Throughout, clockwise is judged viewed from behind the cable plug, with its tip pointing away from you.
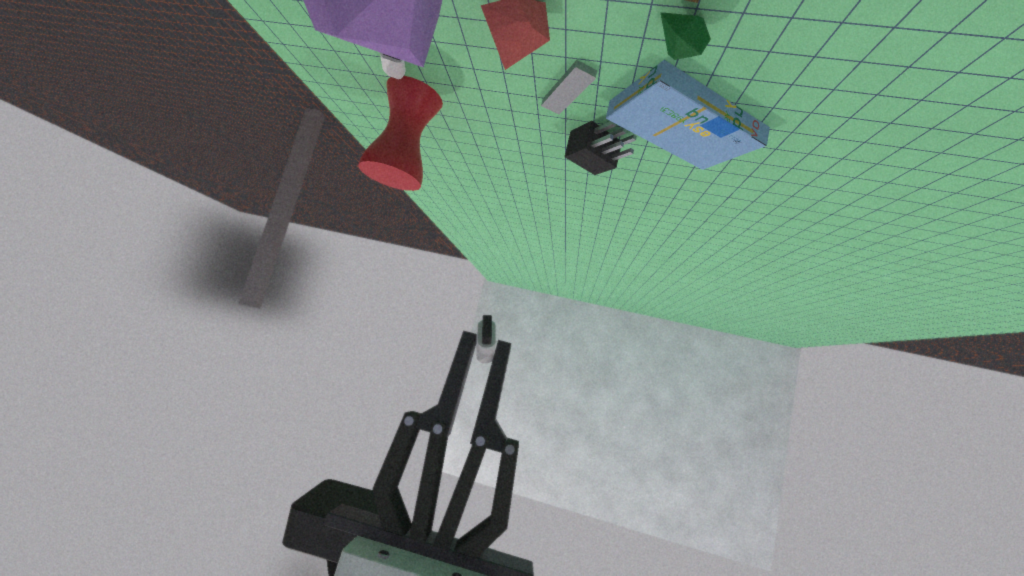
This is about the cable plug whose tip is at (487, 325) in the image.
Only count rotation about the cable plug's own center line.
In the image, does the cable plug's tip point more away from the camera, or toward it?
Toward
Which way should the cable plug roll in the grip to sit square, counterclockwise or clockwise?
Counterclockwise
